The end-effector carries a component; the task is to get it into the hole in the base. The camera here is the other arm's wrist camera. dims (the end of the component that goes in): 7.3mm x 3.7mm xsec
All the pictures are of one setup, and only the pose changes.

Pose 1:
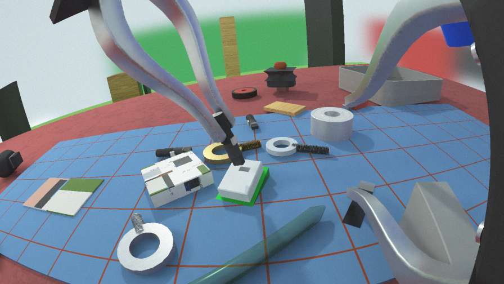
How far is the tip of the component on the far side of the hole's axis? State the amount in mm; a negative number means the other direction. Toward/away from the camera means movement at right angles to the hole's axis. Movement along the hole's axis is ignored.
-2.8

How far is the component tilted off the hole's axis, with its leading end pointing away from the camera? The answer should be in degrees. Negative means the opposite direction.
-16

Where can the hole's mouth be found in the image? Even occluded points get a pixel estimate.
x=244, y=169

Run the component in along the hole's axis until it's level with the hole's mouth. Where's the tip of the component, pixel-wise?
x=242, y=172

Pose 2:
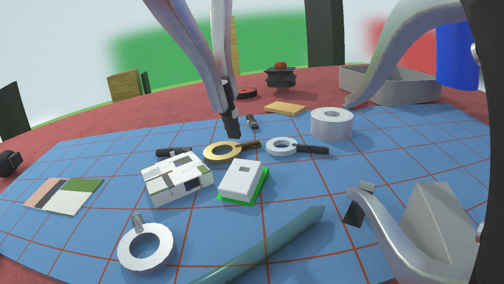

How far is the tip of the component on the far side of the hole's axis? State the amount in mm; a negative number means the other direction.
0.0

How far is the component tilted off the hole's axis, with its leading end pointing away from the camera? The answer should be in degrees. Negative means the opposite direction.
0

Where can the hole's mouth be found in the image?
x=244, y=169

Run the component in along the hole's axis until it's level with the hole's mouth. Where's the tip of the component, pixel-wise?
x=244, y=169

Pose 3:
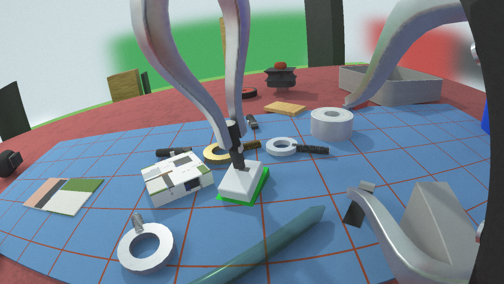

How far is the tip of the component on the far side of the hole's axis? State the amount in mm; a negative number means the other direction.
2.5

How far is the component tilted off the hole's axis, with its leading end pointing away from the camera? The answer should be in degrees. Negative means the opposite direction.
-3

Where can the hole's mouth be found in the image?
x=244, y=169

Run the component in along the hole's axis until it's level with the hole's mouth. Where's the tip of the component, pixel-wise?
x=239, y=167
